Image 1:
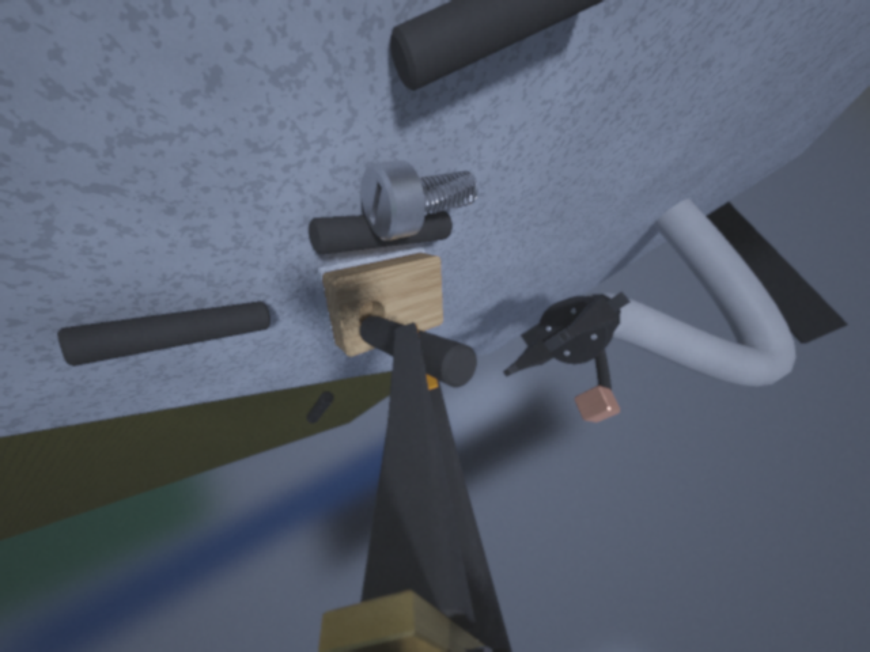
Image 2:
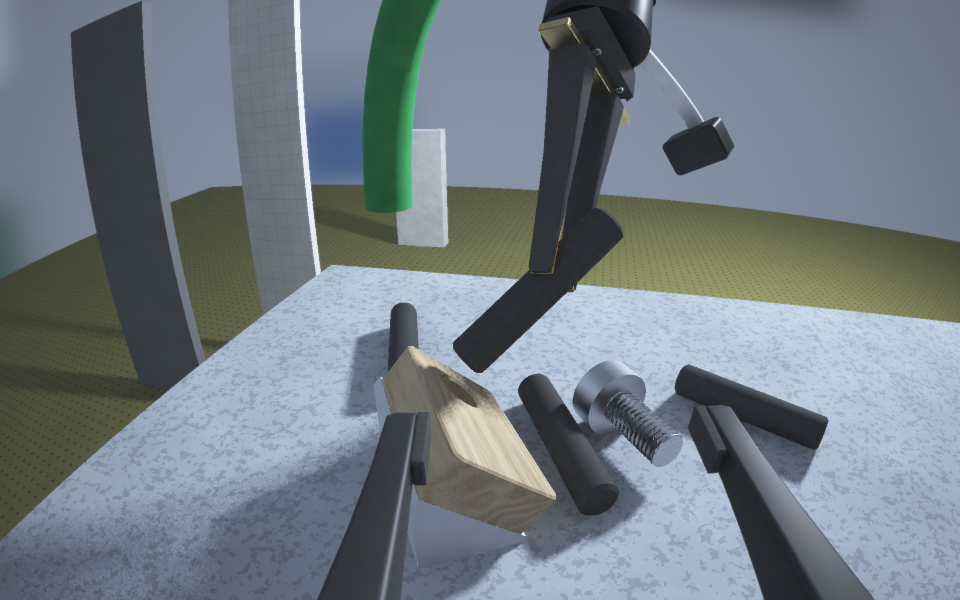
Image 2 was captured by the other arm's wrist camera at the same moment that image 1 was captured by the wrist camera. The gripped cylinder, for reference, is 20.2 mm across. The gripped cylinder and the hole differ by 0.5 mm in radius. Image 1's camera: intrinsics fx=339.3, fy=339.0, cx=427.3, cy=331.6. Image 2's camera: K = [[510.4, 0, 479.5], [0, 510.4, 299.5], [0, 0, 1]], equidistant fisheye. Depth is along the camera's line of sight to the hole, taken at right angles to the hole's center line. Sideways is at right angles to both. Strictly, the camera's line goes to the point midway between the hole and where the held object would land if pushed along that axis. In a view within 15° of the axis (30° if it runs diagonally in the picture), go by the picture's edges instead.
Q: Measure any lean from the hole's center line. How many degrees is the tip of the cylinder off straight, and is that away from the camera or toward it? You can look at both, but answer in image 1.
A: 8°, away from the camera

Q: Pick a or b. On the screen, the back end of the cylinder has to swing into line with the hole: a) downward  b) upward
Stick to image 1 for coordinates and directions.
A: a

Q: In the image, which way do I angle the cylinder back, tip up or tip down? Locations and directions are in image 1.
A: Tip up

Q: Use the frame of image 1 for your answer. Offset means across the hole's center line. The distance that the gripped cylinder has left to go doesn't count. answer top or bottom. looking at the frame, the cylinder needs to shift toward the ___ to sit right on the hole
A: top

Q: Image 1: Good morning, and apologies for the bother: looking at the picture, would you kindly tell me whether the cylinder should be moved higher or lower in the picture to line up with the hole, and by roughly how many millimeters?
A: Higher, by 8.5 mm
